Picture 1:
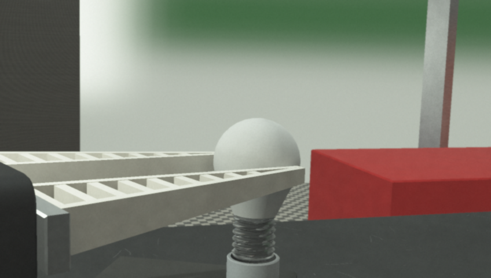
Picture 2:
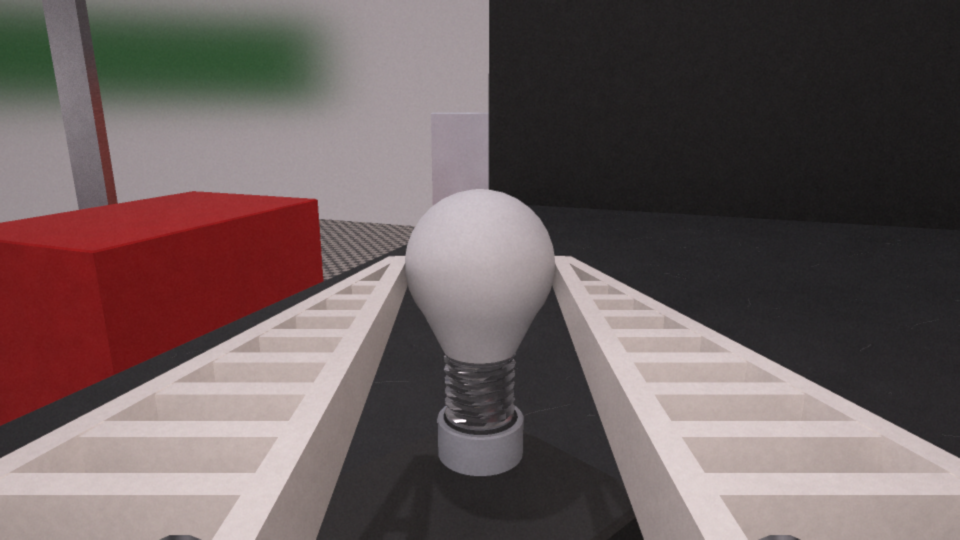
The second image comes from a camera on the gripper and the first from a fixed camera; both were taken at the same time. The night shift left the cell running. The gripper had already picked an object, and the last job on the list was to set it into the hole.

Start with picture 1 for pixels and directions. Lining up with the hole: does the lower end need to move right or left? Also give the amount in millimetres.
0 mm
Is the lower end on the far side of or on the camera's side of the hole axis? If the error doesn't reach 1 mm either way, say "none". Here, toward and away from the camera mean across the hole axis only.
none
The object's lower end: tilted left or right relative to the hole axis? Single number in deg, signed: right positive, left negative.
0
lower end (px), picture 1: (253, 255)
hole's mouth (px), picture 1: (253, 256)
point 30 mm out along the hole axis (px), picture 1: (255, 180)
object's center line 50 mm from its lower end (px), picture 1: (258, 128)
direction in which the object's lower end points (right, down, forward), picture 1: [-0.04, 0.99, 0.13]
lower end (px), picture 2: (479, 414)
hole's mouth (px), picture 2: (480, 415)
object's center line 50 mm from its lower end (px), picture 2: (480, 207)
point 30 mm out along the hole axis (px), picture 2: (480, 296)
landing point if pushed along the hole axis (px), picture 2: (479, 415)
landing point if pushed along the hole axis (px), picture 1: (253, 256)
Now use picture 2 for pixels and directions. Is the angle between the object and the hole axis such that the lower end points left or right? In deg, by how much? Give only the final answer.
0 deg
